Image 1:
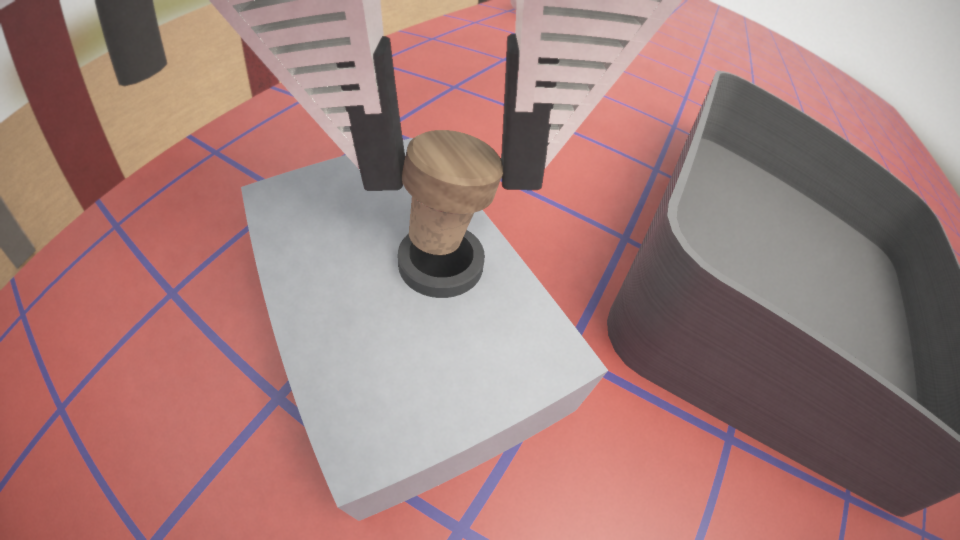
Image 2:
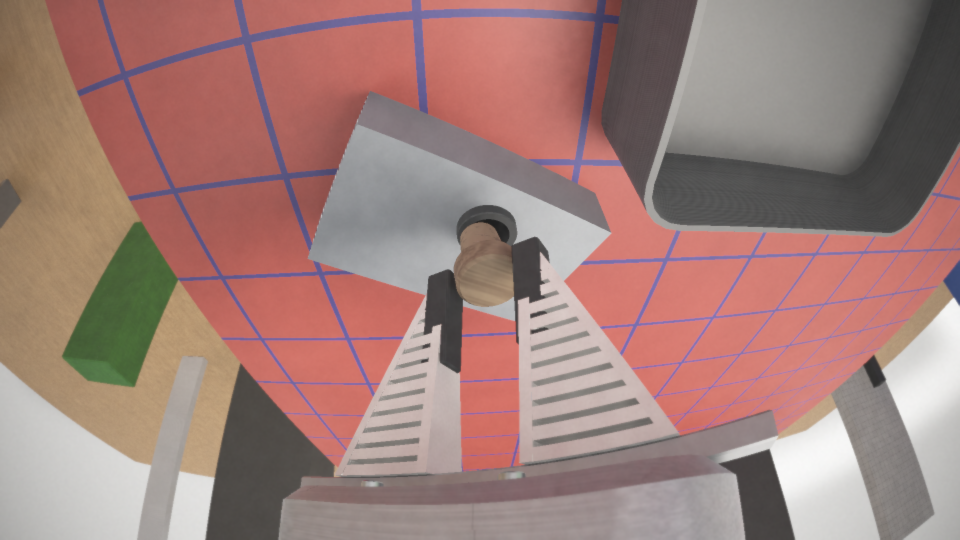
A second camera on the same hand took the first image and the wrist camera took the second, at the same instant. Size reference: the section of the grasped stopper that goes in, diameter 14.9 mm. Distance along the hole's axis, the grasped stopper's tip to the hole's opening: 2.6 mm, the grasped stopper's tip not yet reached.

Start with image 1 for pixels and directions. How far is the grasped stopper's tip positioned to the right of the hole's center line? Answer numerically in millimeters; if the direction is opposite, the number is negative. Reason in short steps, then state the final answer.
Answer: Tip at [434, 235], hole at [441, 252]
Gap along the axis ≈ 2.6 mm
Pushed straight in, it lands at [434, 243]
Its miss has a component of 7.2 px to the left
Scale that way ≈ 4.07 px/mm
Offset = 7.2 / 4.07 = 1.8 mm
So: -1.8

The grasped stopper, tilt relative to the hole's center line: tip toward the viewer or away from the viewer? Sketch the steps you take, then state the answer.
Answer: If it were straight, the grasped stopper would be seen about 44° from end-on
It's seen about 49° from end-on
Its back end leans 49 - 44 = 5° away from the viewer, so its tip points toward the viewer
So: toward

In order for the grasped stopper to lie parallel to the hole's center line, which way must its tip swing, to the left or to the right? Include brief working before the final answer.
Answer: Tip at [434, 235]
20 mm back along its center line: [453, 167]
If it were straight, that would be at [437, 169]
The difference has a component of 15.3 px to the right
At about 4.72 px/mm, that's 15.3 / 4.72 = 3.2 mm
Its back end leans asin(3.2 / 20) = 9° that way, so its tip points to the left
So: right

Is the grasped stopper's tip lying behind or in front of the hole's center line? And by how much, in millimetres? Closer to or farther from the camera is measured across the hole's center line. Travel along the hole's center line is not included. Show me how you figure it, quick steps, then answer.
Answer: Image 1: tip at [434, 235], hole at [441, 252]
Image 2: tip at [478, 238], hole at [487, 236]
Let g be the gap along the axis, d the offset away from image 1's camera, and s the offset to the right in image 1
s ≈ -1.8 mm
In image 1 it looks 3.9 mm out along the axis: 0.67 g + 0.74 d + 0.01 s = 3.9
In image 2 it looks 0.5 mm out along the axis: 0.69 g - 0.64 d - 0.34 s = 0.5
Solving: g = 2.6 mm, d = 3.0 mm
So: behind, 3.0 mm
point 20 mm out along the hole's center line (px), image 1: [445, 188]
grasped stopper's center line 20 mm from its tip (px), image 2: [488, 275]
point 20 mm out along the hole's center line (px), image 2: [491, 279]
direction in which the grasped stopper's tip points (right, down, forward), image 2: [-0.16, -0.63, 0.76]
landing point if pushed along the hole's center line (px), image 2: [478, 233]

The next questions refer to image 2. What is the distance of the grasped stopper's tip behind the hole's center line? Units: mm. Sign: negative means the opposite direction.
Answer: -1.7

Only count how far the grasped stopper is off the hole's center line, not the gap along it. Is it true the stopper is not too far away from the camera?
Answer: Yes

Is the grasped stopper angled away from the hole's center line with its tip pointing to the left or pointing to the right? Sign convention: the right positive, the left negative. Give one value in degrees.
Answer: -6

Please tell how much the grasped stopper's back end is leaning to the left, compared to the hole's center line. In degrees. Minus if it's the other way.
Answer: -6

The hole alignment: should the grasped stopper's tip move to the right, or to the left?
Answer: right

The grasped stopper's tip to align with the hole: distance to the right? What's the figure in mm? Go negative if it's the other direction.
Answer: 3.0
